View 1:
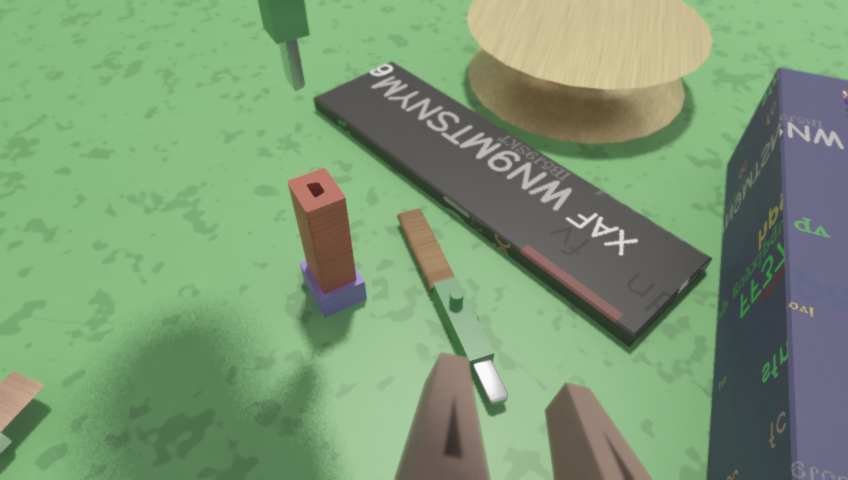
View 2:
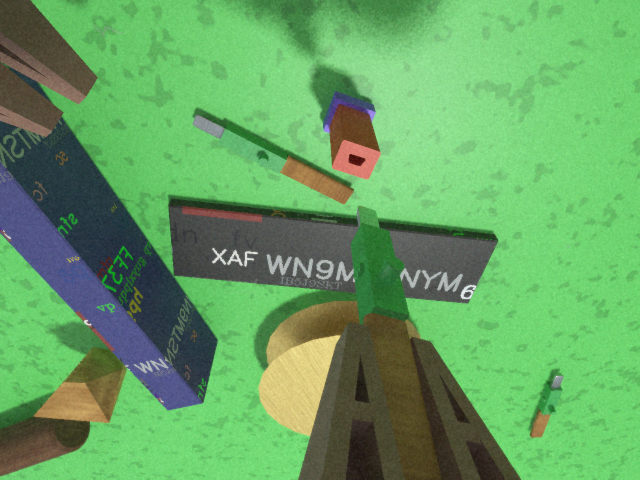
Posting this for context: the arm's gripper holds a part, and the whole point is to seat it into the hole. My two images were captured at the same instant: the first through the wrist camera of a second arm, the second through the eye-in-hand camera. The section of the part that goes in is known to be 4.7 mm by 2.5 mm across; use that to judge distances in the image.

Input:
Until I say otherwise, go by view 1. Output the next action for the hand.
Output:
It's lined up and straight, so slide it straight in.
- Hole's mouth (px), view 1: (316,189)
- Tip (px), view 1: (296,85)
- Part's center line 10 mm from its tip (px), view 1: (287,35)
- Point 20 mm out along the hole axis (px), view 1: (302,114)
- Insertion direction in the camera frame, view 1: [0.00, 0.67, 0.74]
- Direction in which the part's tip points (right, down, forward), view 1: [0.00, 0.67, 0.74]
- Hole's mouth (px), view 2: (356,160)
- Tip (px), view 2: (365,210)
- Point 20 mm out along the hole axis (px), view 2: (362,196)
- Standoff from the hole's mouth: 27 mm
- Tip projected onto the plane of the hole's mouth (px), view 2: (356,160)
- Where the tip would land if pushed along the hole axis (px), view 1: (316,189)
